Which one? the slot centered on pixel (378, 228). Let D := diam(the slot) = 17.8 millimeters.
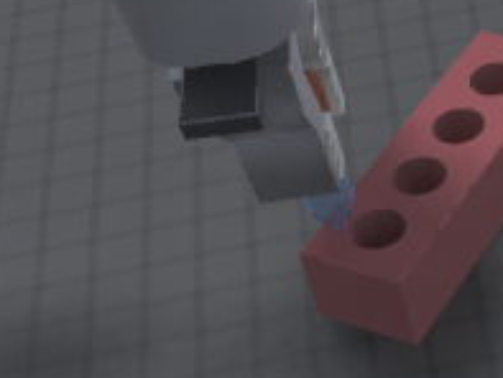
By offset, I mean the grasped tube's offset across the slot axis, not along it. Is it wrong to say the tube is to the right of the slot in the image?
Yes
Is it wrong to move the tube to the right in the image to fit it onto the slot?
No
